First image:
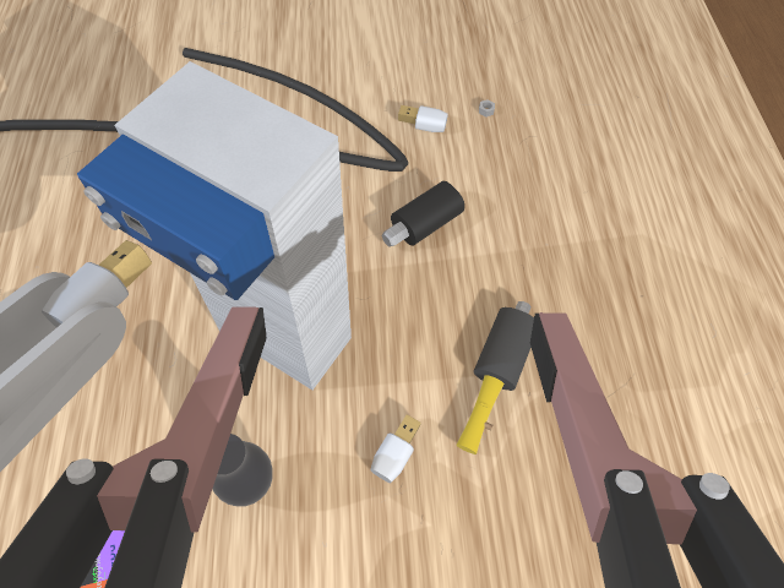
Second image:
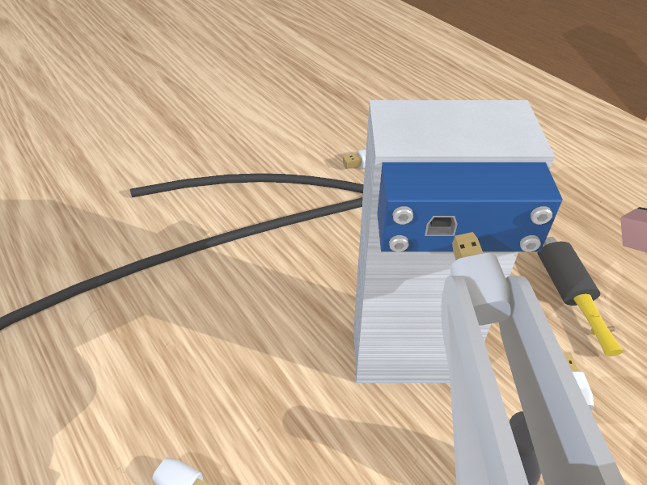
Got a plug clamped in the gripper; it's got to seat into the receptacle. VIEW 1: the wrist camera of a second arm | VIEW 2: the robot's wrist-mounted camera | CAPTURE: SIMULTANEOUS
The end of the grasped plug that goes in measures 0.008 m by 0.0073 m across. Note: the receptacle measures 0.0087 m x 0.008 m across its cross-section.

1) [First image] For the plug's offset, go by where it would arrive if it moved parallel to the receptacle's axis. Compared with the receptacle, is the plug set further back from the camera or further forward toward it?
Further forward
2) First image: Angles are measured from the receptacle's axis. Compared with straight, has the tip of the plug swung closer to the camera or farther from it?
farther
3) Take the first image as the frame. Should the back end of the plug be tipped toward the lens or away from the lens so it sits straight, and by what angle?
Away from the lens, 6°
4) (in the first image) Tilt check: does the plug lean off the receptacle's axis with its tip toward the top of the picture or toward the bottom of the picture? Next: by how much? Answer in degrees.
2° down
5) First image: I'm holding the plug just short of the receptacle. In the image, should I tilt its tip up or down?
Up
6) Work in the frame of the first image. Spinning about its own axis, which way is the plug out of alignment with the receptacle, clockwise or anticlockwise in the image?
It's out anticlockwise.
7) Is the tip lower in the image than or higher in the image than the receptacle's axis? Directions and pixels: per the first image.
lower
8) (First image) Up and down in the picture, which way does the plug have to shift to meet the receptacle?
Up
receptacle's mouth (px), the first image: [135, 224]
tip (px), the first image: [138, 250]
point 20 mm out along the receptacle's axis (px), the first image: [86, 271]
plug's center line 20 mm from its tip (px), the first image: [87, 297]
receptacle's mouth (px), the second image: [441, 226]
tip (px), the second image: [464, 241]
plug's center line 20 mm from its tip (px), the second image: [480, 286]
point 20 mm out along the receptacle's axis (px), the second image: [451, 272]
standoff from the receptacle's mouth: 6.1 mm
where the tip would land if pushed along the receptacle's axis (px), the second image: [461, 228]
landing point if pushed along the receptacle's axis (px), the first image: [152, 236]
